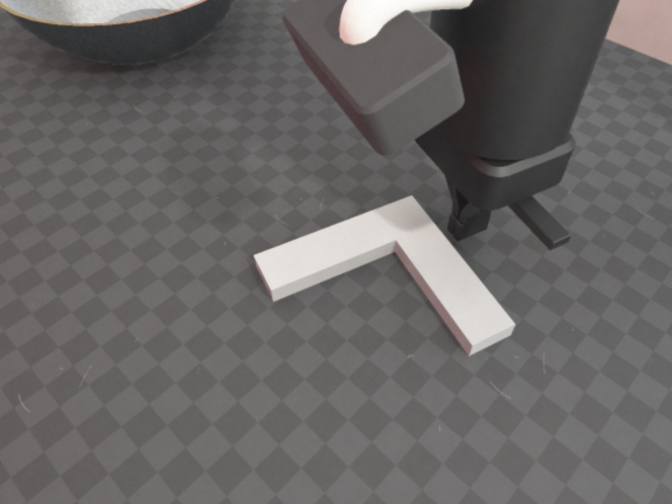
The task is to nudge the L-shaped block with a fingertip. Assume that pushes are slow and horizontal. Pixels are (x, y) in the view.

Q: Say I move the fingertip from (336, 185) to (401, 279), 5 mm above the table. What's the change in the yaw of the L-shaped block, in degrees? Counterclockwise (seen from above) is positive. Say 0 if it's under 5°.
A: 0
